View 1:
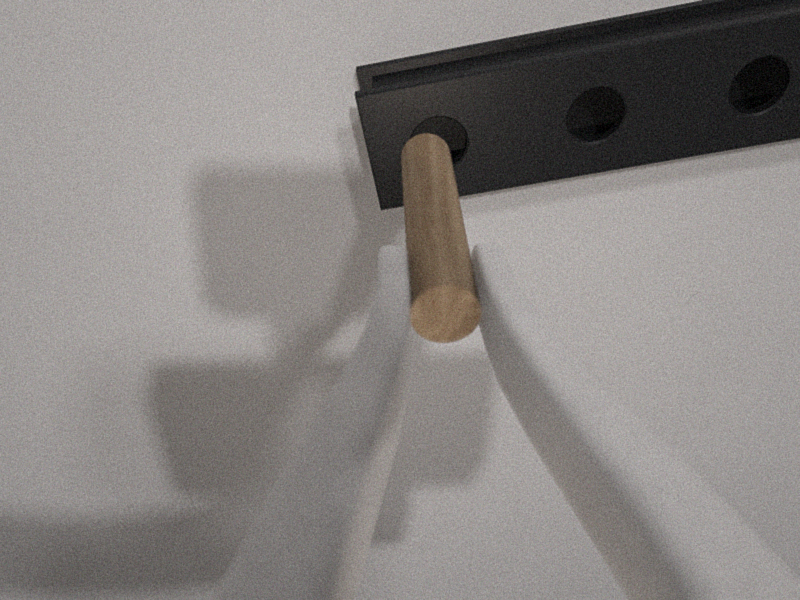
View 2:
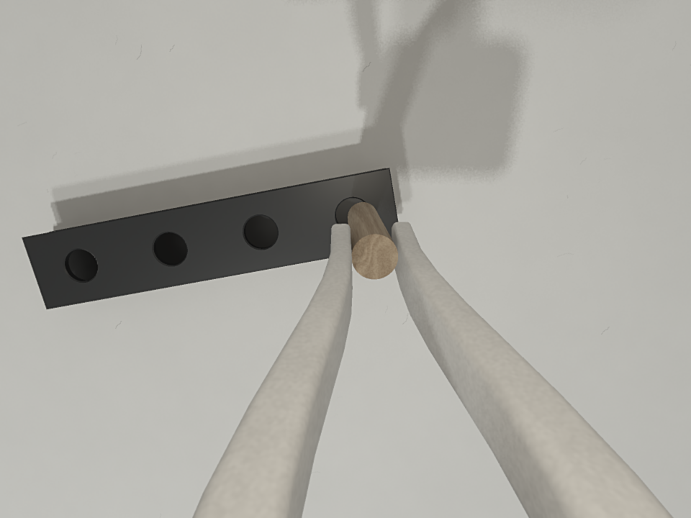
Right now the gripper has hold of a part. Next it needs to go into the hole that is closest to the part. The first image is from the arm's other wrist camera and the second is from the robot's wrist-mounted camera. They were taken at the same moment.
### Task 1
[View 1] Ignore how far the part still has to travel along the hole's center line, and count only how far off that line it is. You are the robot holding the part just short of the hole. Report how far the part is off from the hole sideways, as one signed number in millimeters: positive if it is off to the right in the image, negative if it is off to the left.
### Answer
-3 mm
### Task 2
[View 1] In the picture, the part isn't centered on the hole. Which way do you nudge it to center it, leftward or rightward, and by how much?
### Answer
Rightward, 3 mm
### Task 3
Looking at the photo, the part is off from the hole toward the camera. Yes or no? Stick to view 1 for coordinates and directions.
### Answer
Yes
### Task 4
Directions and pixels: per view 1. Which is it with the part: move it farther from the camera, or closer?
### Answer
Move it farther from the camera, 1 mm.
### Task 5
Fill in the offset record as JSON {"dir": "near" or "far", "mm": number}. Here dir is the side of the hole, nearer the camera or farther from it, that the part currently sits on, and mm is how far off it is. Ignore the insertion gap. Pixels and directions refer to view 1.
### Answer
{"dir": "near", "mm": 1}
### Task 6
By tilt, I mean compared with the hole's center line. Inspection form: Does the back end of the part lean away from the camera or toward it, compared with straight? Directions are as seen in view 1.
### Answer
The back end leans 3° toward the camera.
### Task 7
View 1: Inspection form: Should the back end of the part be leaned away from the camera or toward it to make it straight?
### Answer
The back end should be leaned 3° away from the camera.
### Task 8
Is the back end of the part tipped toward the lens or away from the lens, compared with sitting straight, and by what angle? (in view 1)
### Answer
Toward the lens, 3°
